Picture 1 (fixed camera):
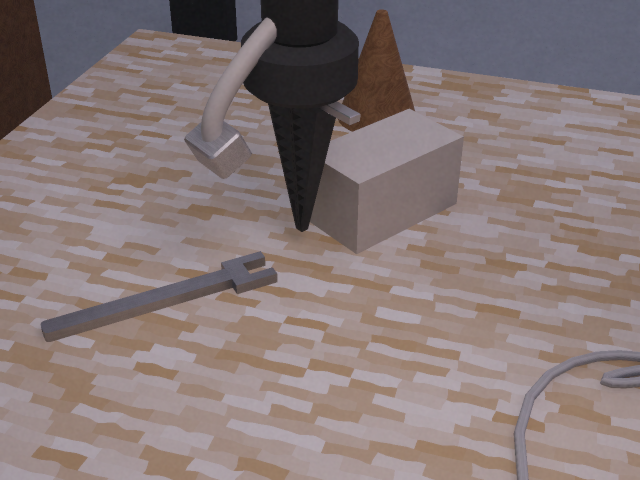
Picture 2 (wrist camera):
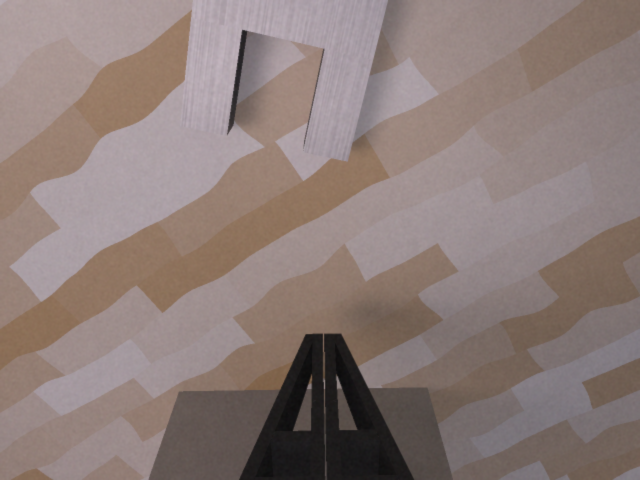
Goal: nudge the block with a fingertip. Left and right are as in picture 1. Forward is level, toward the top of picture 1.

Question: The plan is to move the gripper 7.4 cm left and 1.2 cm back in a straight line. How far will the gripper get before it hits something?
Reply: All the way
